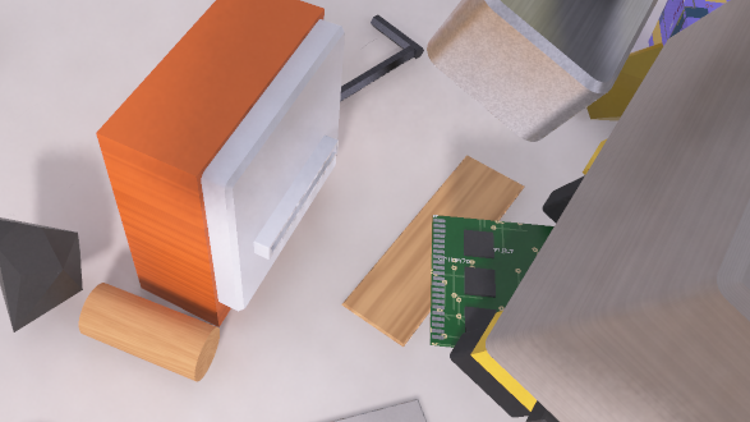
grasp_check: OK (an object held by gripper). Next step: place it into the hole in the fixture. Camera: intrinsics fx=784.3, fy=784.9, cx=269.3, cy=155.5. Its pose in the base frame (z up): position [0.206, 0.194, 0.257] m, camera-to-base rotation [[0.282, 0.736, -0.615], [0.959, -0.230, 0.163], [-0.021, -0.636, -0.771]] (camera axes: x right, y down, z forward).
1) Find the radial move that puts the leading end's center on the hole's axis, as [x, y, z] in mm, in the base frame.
[-6.9, 6.9, -1.5]
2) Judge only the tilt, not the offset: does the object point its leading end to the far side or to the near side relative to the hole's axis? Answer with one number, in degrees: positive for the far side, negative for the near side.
-10.3
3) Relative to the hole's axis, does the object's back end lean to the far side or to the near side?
Far side
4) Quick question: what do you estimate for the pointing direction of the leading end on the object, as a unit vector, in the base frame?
[-0.42, -0.91, -0.02]
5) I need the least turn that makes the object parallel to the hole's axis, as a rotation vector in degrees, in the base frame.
[-1, 1, -20]
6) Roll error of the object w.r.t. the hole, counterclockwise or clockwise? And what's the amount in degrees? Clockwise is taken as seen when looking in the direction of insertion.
0.0°
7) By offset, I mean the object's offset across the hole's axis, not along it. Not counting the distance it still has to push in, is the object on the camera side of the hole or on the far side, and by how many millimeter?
On the camera side, 6.5 mm.
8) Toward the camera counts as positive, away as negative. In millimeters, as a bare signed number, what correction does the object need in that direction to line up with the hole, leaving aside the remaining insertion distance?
-6.5
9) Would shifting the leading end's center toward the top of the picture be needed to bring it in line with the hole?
Yes
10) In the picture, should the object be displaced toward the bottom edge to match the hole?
No
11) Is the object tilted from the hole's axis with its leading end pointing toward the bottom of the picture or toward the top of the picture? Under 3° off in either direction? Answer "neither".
Down
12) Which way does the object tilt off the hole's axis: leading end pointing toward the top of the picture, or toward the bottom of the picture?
Down
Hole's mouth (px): (305, 197)
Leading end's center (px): (431, 276)
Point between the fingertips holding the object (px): (534, 296)
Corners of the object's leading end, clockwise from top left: (432, 215), (430, 341), (429, 343), (432, 218)
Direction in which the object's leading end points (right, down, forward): [-0.99, -0.09, 0.13]
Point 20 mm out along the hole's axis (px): (359, 220)
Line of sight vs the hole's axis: 74.9°
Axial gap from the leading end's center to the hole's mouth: 49.0 mm
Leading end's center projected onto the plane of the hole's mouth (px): (292, 215)
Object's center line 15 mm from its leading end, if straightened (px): (477, 296)
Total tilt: 20.4°
